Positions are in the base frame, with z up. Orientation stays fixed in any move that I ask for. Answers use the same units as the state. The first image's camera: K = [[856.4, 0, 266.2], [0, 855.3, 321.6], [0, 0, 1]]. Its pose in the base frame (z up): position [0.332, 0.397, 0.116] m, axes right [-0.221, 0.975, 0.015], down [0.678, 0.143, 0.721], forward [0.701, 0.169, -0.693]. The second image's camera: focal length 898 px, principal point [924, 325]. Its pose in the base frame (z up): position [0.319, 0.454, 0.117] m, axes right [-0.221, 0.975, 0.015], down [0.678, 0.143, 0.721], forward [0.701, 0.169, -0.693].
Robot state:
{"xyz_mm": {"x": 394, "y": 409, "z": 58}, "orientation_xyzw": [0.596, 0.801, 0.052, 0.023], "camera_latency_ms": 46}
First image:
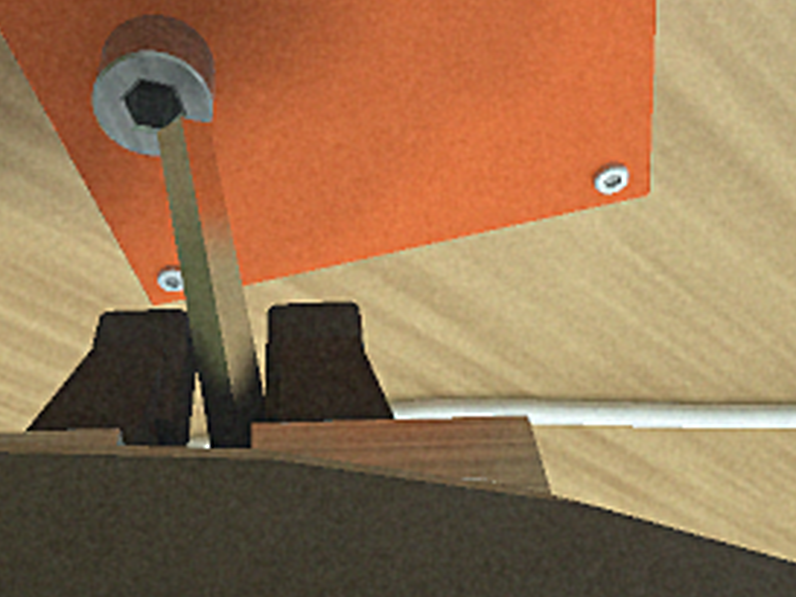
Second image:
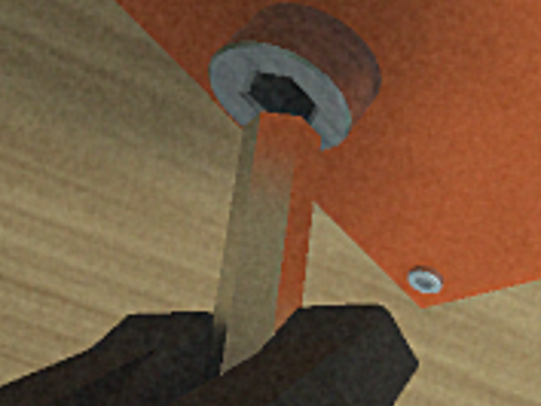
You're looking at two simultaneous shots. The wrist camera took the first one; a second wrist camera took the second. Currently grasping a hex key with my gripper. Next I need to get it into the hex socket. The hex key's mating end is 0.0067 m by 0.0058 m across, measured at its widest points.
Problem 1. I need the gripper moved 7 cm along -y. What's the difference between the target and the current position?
{"x": 0, "y": -70, "z": 0}

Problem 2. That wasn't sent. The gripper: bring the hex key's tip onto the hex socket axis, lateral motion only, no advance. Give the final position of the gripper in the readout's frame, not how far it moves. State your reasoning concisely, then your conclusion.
Now at {"x": 394, "y": 409, "z": 58}
Move by {"x": 2, "y": -4, "z": 0}
x: 394 + 2 = 396
y: 409 - 4 = 405
z: 58 + 0 = 58
Answer: {"x": 396, "y": 405, "z": 58}
